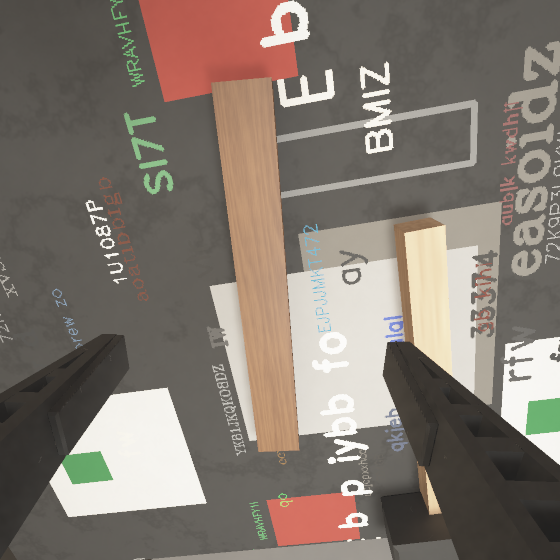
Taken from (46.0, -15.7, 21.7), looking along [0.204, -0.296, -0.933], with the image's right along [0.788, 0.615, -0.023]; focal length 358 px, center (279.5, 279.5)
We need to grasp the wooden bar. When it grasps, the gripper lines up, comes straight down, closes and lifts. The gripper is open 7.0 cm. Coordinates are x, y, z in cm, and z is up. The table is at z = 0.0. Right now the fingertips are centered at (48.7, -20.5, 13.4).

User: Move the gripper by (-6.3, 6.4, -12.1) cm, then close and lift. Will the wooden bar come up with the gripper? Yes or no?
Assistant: No

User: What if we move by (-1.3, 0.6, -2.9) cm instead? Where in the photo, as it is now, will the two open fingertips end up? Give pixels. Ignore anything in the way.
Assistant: (137, 271) and (346, 276)

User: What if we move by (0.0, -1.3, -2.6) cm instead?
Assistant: (139, 337) and (339, 342)
